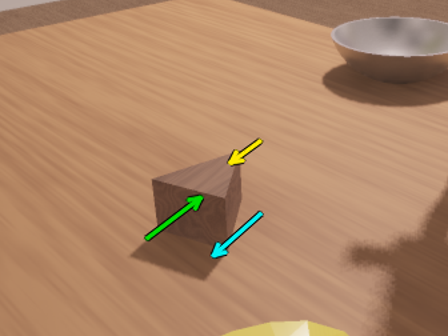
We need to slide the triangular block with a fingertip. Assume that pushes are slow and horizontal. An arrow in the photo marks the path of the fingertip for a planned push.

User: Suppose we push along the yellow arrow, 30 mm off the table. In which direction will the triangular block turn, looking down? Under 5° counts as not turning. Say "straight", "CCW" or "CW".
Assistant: straight
